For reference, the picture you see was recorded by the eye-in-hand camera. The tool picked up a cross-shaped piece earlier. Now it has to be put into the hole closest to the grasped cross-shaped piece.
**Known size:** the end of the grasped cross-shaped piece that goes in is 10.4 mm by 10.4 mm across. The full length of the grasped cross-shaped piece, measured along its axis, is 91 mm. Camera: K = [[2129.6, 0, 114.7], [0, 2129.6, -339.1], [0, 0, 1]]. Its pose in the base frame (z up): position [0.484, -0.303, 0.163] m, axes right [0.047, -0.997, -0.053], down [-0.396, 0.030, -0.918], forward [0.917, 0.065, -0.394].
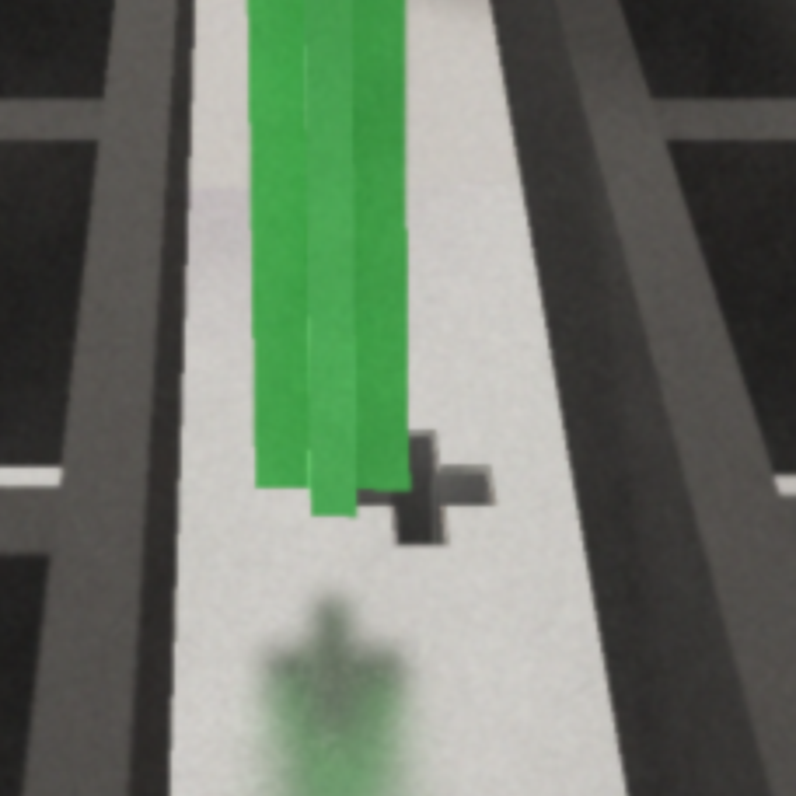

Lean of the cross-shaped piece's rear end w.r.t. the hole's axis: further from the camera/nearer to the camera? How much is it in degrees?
17° further
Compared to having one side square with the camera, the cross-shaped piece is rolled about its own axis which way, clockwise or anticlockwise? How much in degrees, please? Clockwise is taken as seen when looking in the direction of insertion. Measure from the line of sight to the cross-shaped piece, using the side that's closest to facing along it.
2° anticlockwise
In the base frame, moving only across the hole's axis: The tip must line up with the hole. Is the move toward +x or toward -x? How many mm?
8.2 mm +x
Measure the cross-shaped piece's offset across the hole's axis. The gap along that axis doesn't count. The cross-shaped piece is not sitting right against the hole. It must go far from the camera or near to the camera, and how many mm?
Far from the camera, by 8.5 mm.
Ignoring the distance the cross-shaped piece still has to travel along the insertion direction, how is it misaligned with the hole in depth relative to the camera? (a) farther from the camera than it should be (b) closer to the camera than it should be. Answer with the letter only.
b
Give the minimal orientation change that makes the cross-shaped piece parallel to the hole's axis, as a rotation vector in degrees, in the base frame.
[-1, -16, 0]
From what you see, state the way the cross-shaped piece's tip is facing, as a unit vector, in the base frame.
[-0.28, 0.01, -0.96]
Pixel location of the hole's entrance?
(415, 485)
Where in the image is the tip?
(331, 477)
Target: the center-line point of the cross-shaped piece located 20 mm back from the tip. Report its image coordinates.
(327, 194)
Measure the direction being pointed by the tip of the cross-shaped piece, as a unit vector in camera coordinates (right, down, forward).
[0.02, 0.99, 0.12]
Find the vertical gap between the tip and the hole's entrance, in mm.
8.8
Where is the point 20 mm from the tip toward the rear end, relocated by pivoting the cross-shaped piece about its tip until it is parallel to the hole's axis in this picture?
(326, 239)
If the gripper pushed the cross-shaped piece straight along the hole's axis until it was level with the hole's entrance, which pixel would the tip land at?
(332, 574)
